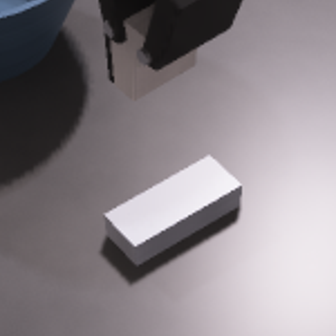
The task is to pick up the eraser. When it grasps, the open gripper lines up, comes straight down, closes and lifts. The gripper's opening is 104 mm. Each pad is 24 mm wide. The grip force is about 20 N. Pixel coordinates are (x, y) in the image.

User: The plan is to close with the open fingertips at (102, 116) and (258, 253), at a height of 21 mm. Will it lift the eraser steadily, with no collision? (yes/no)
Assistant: no
